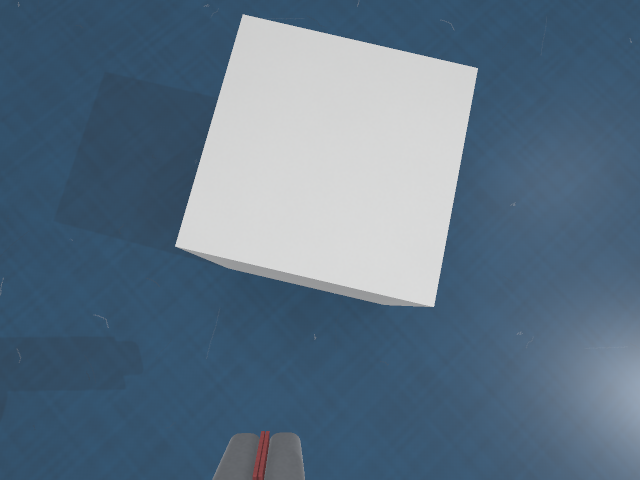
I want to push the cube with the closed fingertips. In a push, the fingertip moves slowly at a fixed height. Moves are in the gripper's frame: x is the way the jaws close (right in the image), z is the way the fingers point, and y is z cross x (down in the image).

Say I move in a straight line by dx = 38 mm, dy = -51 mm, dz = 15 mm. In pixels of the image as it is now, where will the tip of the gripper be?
(419, 226)

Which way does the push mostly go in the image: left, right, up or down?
up

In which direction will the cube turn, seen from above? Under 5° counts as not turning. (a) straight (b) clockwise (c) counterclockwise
c

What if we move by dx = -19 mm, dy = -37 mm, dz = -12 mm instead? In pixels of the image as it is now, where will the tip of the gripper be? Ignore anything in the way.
(155, 311)

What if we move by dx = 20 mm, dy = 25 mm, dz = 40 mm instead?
(337, 442)

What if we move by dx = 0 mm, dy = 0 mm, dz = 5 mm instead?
(268, 439)

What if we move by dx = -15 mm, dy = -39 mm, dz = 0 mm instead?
(192, 288)

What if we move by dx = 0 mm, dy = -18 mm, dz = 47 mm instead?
(279, 312)

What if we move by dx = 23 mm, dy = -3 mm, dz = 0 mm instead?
(364, 437)
